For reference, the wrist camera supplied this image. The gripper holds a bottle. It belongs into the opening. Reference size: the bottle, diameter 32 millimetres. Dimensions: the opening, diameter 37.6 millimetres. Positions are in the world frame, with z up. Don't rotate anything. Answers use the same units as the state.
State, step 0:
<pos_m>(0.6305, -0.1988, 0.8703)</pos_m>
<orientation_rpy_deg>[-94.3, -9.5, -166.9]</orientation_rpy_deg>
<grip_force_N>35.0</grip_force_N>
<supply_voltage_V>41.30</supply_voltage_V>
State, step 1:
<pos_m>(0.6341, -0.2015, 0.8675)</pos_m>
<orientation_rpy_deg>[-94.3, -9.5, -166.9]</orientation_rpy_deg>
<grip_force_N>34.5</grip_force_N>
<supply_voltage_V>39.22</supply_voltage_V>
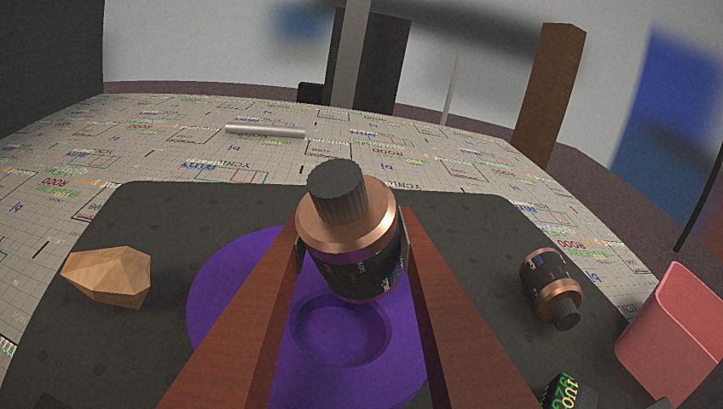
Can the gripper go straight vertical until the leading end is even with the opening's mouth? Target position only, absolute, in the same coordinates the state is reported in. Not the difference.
(0.6341, -0.2015, 0.8514)
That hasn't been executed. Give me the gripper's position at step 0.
(0.6305, -0.1988, 0.8703)
